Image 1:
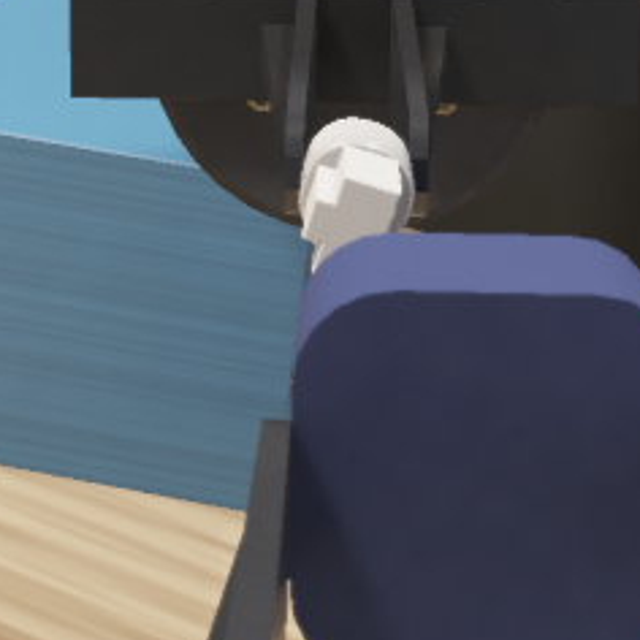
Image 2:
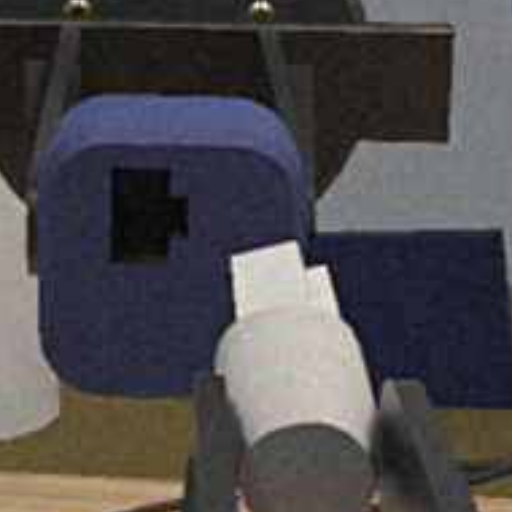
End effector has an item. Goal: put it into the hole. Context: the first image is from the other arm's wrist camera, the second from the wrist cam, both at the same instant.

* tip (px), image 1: (356, 233)
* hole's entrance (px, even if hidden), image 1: (517, 342)
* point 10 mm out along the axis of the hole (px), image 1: (505, 302)
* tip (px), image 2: (278, 300)
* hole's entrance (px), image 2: (140, 216)
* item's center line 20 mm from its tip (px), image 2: (293, 396)
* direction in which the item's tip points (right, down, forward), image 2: [0.06, -0.22, 0.97]
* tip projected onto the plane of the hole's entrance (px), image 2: (261, 211)
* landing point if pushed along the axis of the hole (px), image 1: (358, 327)
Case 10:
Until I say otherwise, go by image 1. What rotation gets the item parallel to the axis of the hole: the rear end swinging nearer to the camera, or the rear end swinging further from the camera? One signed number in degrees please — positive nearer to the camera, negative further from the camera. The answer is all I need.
2
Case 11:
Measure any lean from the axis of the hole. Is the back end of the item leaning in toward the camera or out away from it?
away
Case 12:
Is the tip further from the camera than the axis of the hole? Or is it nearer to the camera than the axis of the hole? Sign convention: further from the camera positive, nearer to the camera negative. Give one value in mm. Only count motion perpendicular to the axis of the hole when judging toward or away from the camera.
-3.5
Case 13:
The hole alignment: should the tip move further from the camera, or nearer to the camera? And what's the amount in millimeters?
3.5 mm further
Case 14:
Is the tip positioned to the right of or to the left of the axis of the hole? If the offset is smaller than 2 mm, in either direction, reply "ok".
left
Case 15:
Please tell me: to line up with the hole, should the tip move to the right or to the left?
right
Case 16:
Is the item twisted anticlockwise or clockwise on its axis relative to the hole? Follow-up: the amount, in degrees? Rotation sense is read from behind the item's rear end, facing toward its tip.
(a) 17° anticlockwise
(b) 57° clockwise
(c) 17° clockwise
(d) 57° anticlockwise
a
